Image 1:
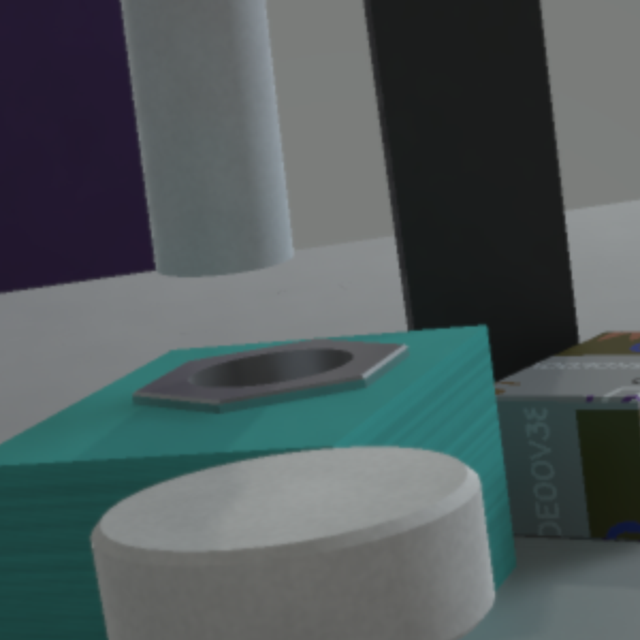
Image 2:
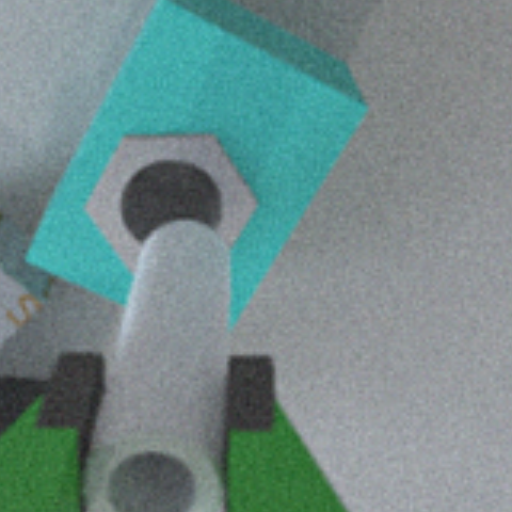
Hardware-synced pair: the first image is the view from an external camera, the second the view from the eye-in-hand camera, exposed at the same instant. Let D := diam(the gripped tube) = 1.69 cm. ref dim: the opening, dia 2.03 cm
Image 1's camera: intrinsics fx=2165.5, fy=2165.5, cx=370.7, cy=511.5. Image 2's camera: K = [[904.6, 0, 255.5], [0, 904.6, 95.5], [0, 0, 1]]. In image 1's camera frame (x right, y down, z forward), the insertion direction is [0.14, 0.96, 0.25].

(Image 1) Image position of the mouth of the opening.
x=271, y=367
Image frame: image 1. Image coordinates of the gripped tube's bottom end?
x=224, y=262
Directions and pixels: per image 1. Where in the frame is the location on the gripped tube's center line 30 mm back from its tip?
x=194, y=12
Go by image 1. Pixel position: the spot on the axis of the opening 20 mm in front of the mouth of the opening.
x=246, y=204
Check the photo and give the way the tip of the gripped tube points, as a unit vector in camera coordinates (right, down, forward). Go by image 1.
[0.10, 0.95, 0.30]
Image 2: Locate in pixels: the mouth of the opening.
x=171, y=207
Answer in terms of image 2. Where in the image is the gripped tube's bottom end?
x=185, y=263
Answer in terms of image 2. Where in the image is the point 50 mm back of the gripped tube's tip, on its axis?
x=161, y=427
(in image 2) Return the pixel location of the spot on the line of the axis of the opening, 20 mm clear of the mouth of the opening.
x=166, y=254
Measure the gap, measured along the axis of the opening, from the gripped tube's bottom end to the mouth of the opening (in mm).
12.8 mm
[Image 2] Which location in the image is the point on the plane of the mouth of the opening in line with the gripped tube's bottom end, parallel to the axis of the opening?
x=187, y=232
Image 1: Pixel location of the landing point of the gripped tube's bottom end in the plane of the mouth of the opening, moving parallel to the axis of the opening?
x=240, y=364
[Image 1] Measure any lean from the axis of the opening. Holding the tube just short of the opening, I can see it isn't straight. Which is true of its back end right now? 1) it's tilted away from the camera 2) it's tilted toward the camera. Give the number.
2
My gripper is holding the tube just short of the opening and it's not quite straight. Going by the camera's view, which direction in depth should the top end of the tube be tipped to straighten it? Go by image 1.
Away from the camera
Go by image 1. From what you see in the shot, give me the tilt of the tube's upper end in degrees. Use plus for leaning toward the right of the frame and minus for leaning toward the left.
2°
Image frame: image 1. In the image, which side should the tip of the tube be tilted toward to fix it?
Right
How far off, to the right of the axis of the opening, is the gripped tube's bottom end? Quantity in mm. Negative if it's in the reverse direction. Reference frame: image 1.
-3.6
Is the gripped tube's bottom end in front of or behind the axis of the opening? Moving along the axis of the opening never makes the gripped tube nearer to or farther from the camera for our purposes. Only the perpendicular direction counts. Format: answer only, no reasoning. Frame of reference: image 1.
behind
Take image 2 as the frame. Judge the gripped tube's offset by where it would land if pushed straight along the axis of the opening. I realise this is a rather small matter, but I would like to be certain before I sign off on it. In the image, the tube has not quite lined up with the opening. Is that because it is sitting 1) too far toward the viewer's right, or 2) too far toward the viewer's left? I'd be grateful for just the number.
1
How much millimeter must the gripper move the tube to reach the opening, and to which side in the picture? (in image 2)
3.6 mm to the left
